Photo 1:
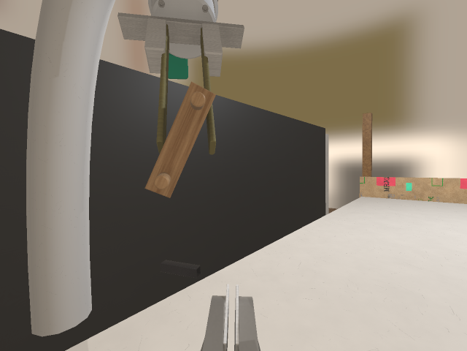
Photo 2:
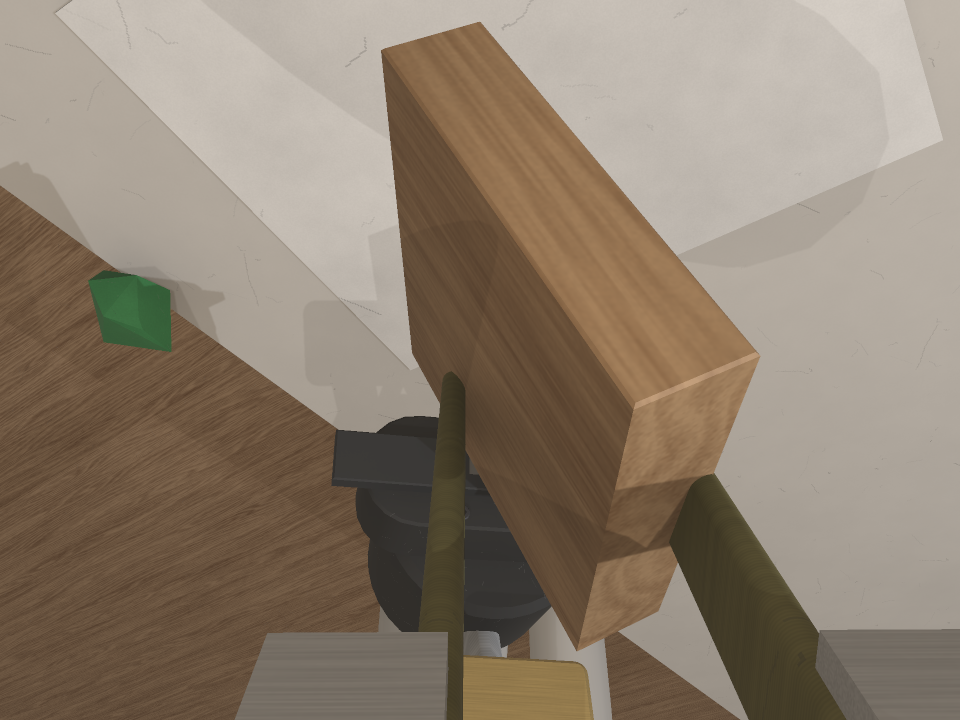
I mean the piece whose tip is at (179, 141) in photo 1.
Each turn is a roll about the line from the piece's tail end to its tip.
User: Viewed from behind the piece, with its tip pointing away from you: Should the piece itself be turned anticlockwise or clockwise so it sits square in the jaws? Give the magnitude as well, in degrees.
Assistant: 25° clockwise

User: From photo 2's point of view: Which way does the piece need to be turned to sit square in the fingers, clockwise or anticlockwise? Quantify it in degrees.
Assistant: 25° clockwise
